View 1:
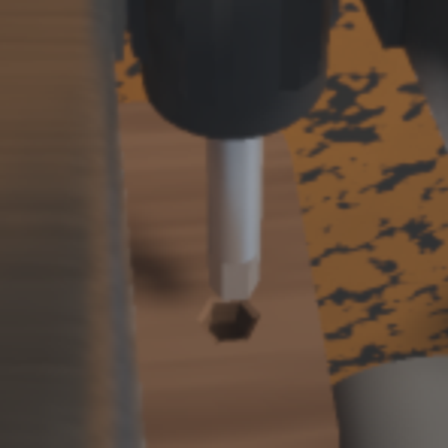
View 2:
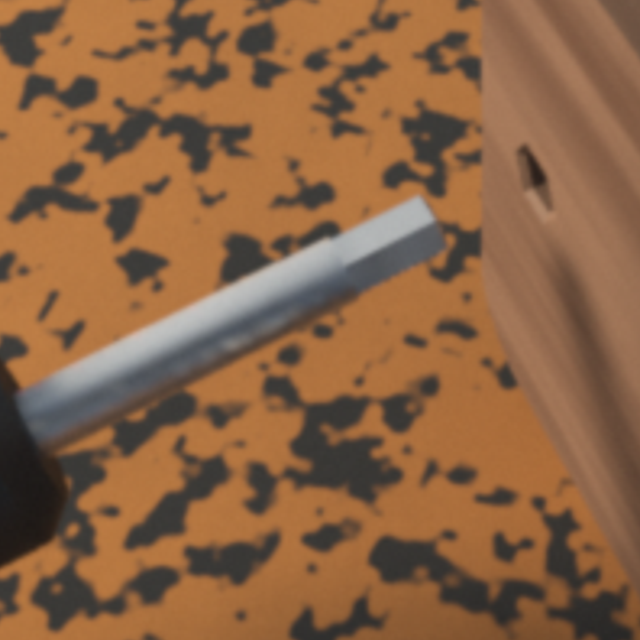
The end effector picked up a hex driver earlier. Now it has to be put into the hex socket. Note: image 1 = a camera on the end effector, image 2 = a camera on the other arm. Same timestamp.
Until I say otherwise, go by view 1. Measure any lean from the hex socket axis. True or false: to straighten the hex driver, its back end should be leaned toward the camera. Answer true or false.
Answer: true
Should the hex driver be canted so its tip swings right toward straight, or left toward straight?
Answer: Left
